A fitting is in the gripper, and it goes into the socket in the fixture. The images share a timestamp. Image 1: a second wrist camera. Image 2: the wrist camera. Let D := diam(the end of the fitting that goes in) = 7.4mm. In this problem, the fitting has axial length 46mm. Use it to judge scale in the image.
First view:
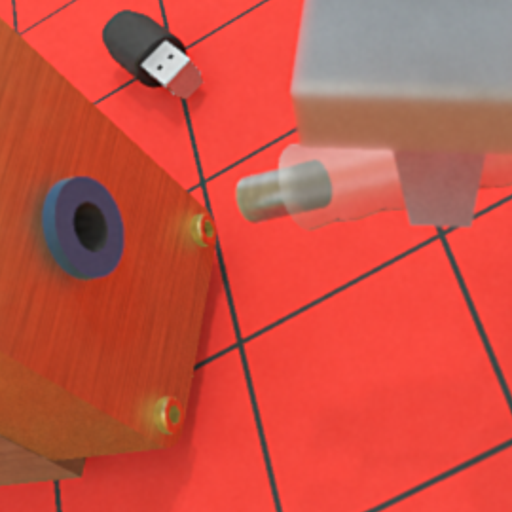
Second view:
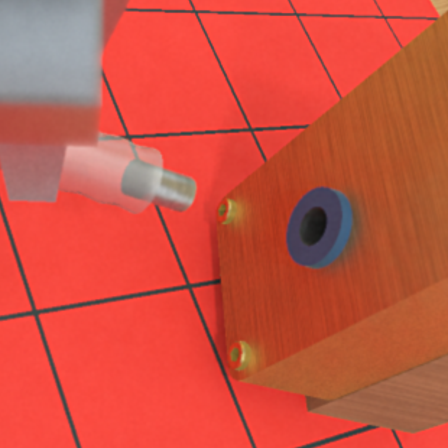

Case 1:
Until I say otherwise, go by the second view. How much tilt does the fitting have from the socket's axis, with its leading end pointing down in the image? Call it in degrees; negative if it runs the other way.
2
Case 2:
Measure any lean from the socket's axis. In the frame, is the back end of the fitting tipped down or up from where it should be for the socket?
up
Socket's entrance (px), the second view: (312, 226)
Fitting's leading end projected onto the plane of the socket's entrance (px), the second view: (307, 229)
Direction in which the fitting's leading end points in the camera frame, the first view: [-0.89, 0.18, 0.42]
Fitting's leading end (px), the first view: (249, 200)
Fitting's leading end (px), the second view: (185, 195)
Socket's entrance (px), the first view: (91, 226)
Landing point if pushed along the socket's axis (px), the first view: (97, 233)
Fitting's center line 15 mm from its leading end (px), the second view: (121, 173)
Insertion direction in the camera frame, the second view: [0.93, 0.23, 0.29]
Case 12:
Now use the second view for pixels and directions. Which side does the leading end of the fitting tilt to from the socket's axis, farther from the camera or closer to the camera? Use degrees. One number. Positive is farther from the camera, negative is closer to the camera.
2
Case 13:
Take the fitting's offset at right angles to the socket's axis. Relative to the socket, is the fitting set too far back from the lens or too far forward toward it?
Too far back from the lens, 1.5 mm.
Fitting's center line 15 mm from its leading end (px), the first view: (332, 180)
